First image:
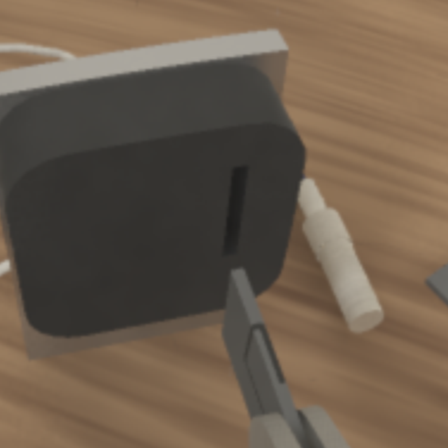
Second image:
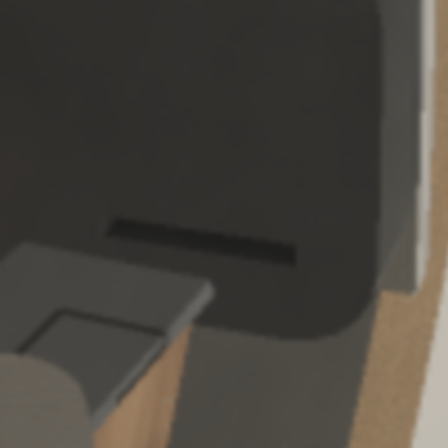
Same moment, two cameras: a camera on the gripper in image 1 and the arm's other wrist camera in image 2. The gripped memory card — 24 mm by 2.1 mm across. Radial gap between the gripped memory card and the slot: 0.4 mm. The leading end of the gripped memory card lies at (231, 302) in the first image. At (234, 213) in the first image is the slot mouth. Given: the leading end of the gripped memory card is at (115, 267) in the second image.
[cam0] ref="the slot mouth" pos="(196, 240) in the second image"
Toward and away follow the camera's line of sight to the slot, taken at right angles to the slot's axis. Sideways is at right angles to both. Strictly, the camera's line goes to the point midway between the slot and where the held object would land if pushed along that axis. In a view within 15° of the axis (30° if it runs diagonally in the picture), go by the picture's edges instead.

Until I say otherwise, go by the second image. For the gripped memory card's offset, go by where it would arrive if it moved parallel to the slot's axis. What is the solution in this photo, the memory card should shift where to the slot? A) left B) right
B

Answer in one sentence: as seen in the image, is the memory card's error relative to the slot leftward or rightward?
Its error is leftward.

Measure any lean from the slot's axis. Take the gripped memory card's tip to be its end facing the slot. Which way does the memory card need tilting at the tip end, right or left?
Left

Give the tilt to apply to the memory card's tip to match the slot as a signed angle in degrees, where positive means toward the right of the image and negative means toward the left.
-4°

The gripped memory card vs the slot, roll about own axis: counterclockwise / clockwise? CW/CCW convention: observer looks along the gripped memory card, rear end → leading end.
counterclockwise

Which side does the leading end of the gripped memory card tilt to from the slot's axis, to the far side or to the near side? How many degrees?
7 deg to the near side

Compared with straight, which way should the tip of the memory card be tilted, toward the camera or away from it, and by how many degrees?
Away from the camera, 7°
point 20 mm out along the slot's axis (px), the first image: (269, 302)
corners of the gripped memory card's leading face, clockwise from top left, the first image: (230, 270), (242, 267), (231, 330), (220, 333)
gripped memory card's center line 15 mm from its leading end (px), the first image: (259, 380)
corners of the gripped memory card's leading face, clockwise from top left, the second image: (23, 240), (211, 279), (213, 295), (26, 256)
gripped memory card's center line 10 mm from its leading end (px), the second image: (68, 317)
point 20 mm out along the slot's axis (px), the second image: (132, 330)
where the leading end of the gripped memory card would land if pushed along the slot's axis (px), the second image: (169, 197)
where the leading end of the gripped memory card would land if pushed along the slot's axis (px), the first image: (205, 230)
